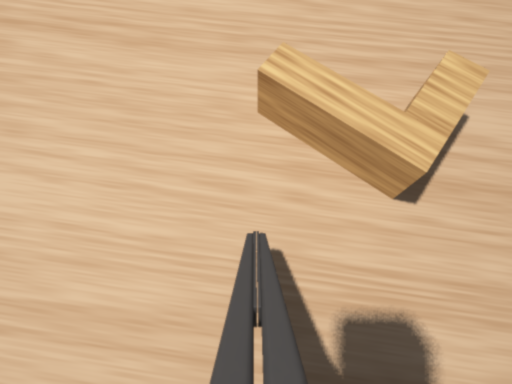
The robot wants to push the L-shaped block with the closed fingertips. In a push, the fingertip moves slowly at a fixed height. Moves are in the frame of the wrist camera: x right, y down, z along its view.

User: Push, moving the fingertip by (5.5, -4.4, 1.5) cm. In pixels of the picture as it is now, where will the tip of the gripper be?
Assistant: (383, 134)

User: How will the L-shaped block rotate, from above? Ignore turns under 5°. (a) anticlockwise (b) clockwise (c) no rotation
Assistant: a

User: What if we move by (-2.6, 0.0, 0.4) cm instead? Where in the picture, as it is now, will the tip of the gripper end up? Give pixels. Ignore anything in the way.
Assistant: (192, 238)

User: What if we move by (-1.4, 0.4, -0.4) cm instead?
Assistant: (219, 253)
